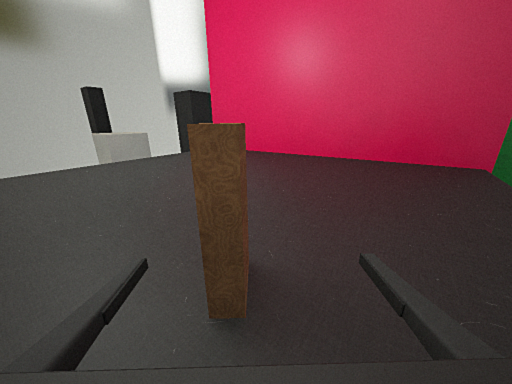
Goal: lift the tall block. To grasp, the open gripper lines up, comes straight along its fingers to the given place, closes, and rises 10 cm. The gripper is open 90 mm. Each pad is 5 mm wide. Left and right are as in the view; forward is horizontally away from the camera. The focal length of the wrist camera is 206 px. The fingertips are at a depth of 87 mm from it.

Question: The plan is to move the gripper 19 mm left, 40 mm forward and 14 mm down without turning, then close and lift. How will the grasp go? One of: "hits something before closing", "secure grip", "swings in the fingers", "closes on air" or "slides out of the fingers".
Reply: secure grip

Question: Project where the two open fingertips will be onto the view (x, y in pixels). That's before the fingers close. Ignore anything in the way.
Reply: [154, 240] and [296, 237]

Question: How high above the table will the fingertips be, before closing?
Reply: 41 mm

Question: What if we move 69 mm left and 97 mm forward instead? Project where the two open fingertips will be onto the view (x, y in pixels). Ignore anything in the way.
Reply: [123, 191] and [227, 189]

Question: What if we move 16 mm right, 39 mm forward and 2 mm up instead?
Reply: [205, 217] and [354, 214]

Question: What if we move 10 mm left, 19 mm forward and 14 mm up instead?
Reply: [141, 214] and [325, 210]

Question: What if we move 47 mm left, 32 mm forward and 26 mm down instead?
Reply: [105, 264] and [252, 261]

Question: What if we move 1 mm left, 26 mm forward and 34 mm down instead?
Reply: [179, 282] and [328, 278]

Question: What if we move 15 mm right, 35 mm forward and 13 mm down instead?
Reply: [205, 242] and [353, 239]
